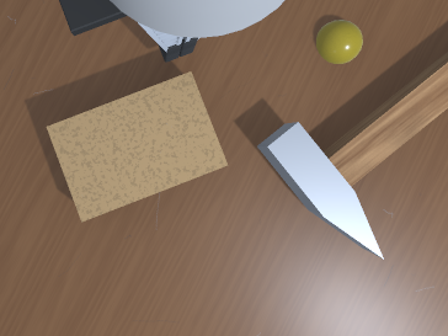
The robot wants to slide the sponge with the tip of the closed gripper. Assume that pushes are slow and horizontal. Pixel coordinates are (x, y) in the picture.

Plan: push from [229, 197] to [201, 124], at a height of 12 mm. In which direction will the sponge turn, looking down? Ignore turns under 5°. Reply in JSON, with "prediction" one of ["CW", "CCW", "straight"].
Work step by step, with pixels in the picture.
In the picture, it goes mostly up.
The center of mass is at [138, 145].
The push's line passes right of the center of mass.
Pushing up, right of the center of mass, turns it counterclockwise.
Answer: {"prediction": "CCW"}
